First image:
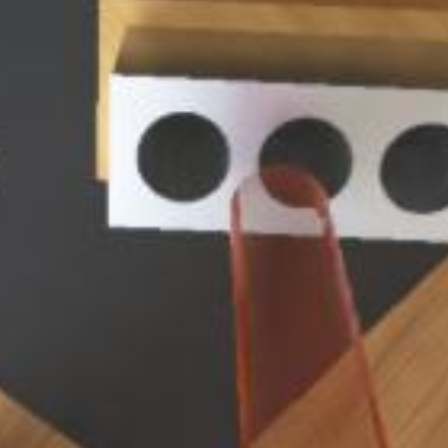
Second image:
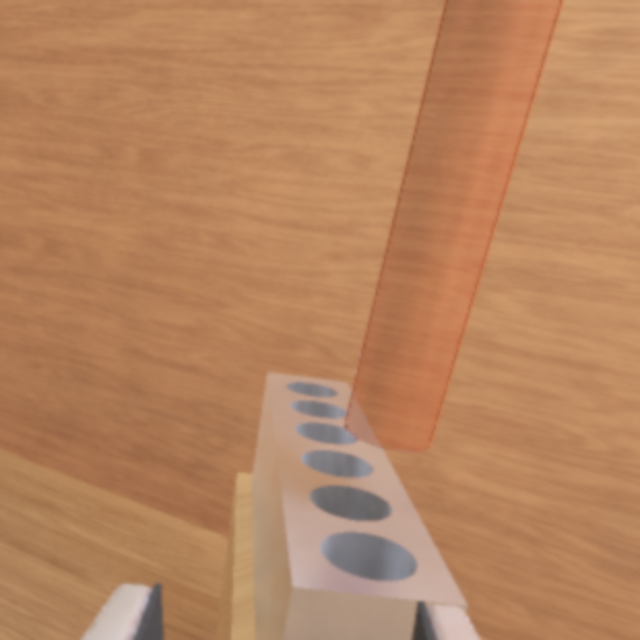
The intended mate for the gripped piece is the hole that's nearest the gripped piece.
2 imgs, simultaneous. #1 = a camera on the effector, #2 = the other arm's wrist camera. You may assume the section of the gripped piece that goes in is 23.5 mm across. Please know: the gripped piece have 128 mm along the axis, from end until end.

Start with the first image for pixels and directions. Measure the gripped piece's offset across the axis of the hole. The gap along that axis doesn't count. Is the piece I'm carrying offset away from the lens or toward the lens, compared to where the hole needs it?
It's offset away from the lens.

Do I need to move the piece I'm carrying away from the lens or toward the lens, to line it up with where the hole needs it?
I need to move it toward the lens.

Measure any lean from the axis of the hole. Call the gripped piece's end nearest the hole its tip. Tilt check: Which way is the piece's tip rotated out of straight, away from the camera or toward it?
The tip is rotated 2° toward the camera.

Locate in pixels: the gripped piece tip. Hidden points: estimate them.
[278, 209]

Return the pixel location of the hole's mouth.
[305, 163]

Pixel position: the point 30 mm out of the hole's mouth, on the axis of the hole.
[314, 205]

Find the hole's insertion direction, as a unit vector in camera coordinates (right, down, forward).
[0.04, -0.46, 0.89]

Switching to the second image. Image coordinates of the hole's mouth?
[350, 502]

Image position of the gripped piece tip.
[385, 437]

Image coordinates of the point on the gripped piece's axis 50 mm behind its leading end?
[438, 240]

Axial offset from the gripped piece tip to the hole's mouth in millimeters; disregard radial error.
23.5 mm

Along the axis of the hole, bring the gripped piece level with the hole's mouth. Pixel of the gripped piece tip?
[368, 515]

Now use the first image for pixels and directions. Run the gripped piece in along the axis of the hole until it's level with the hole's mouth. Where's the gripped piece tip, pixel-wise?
[273, 177]

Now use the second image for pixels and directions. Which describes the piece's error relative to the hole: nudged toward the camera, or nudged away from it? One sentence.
It's nudged toward the camera.

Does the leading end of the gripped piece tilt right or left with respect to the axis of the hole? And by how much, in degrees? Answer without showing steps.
left, 2 deg

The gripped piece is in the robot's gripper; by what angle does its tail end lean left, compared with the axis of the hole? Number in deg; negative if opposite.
-2
